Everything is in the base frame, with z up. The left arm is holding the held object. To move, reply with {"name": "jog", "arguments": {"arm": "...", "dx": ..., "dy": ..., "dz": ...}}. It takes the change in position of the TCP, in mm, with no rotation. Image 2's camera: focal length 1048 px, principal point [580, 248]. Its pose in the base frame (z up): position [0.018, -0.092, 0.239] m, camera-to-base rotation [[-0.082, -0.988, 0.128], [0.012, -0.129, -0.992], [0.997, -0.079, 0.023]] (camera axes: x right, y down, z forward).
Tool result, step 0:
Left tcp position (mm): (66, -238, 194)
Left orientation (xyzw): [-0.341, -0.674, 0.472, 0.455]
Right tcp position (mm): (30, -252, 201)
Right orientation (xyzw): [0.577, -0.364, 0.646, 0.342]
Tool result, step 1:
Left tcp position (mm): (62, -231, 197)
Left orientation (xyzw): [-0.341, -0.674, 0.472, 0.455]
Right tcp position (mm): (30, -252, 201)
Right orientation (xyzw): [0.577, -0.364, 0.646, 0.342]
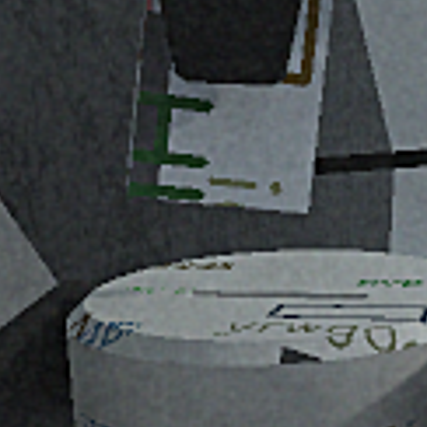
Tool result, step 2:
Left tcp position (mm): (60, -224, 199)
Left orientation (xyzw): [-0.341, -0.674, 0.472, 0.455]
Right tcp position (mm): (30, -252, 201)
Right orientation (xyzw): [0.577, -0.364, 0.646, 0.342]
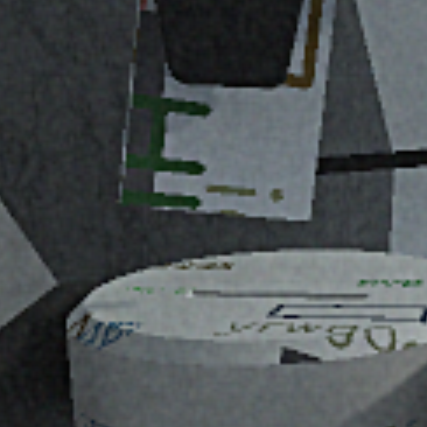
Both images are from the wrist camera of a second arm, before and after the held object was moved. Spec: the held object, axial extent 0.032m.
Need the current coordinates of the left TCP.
(60, -224, 199)
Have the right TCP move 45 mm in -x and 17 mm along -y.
{"name": "jog", "arguments": {"arm": "right", "dx": -45, "dy": -17, "dz": 0}}
